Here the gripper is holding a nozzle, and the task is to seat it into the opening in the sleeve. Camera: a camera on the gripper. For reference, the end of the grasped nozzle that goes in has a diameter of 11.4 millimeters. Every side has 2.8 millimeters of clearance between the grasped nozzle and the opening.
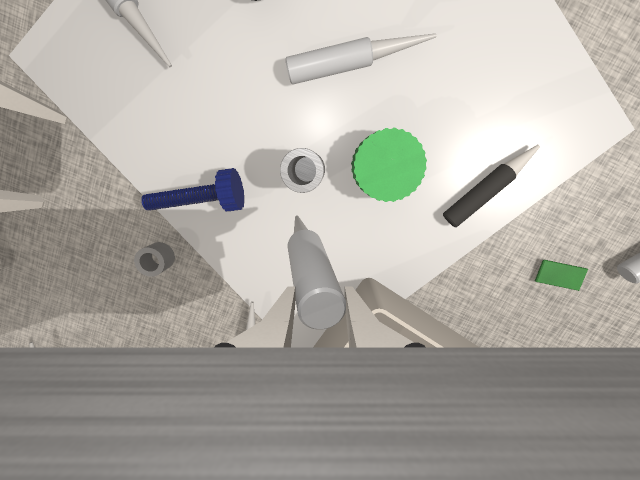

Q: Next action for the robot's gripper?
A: Tilt the nozzle's rear end 11° left and 9° up in the image, pivoting on its tip. Move the nozzle 0.003 m right and 0.027 m up in the image. Then guide it straight in.
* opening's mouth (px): (301, 170)
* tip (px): (296, 217)
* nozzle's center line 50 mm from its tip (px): (306, 252)
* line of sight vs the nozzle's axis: 19°
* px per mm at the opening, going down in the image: 1.7
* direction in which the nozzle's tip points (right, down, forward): [-0.15, -0.38, 0.91]
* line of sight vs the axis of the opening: 5°
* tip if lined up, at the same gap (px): (301, 170)
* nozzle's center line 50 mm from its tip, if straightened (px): (285, 235)
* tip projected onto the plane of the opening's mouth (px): (297, 216)
